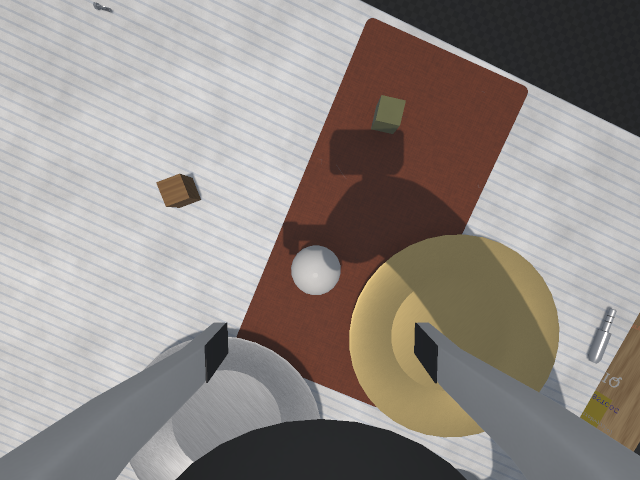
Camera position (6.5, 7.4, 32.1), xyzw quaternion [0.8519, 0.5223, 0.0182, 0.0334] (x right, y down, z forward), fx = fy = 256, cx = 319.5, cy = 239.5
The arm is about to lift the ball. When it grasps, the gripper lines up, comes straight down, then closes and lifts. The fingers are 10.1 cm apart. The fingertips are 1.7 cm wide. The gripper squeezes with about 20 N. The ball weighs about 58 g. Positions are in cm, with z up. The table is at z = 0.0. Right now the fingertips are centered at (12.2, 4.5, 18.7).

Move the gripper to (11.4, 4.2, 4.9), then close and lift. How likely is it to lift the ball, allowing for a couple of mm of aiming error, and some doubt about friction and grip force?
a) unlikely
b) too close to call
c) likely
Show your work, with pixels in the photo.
Open fingertips: (268, 275) and (362, 274)
Their height above the table: 4.9 cm
Way in: clear.
The fingers overlap it by 0.8 cm from their tips.
They meet a corner or a slope.
That's too steep for friction to hold.
Answer: a

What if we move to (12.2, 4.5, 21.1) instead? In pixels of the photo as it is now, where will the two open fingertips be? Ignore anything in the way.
(208, 362) and (433, 362)

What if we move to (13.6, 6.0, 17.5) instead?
(269, 338) and (441, 338)

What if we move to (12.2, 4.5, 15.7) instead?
(244, 316) and (397, 316)

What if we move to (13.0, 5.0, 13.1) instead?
(265, 310) and (398, 310)

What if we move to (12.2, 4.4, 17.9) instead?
(231, 332) and (407, 332)

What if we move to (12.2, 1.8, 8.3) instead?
(242, 300) and (348, 300)

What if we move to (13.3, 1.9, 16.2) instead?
(215, 352) and (371, 352)

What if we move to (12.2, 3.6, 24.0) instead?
(147, 422) and (447, 422)
